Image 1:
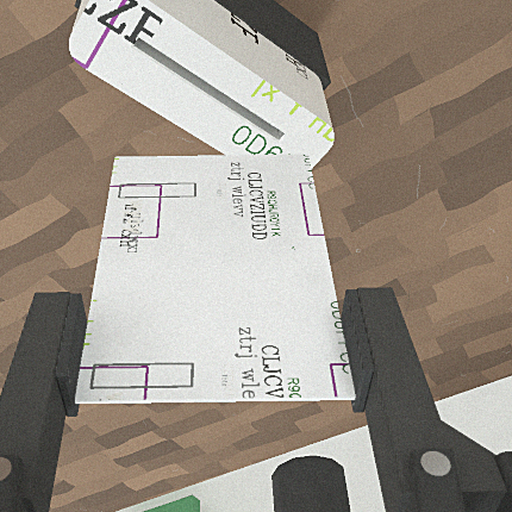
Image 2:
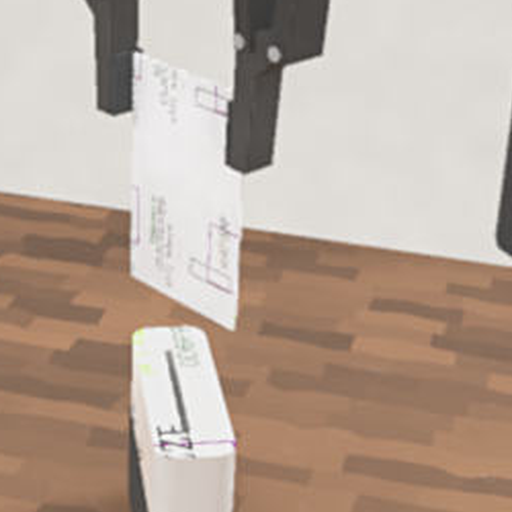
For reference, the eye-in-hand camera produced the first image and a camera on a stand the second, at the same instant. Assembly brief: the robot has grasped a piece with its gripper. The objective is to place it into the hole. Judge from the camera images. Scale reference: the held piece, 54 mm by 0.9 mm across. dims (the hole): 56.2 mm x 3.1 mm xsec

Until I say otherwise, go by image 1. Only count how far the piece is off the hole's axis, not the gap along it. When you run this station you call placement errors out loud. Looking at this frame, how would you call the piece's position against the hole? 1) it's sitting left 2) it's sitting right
1
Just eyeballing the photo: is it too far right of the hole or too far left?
It's too far left.
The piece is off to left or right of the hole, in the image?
Left
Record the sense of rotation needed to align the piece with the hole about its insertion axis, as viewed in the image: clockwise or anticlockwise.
clockwise
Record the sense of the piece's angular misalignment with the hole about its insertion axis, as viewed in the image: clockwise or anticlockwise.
anticlockwise
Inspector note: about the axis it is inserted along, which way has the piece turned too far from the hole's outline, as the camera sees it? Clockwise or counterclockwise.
counterclockwise
